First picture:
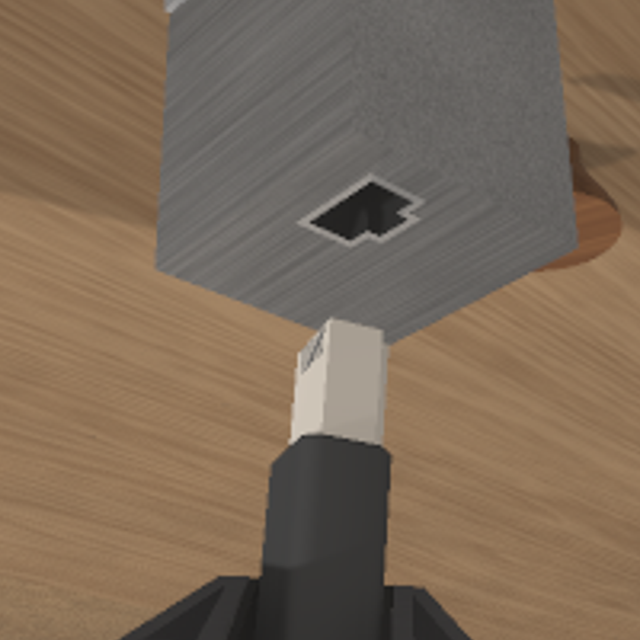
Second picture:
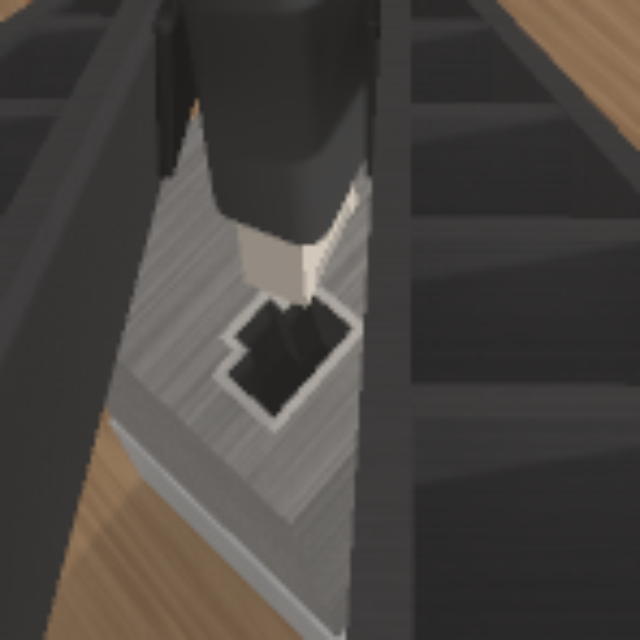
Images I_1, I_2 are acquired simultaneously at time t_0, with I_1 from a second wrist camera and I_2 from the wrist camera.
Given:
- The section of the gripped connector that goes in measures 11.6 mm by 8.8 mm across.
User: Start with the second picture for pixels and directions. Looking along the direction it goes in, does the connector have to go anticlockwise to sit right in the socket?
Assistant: No
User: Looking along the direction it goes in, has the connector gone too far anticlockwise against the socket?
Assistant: Yes
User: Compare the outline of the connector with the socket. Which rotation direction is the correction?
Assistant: Clockwise
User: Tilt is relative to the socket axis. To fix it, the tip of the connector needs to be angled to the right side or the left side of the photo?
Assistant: It needs to be angled to the right side.
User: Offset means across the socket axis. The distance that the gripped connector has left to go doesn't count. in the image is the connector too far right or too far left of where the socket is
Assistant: too far right
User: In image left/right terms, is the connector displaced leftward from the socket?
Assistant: No
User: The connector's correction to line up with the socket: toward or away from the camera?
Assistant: Toward
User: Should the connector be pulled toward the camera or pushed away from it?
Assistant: pulled
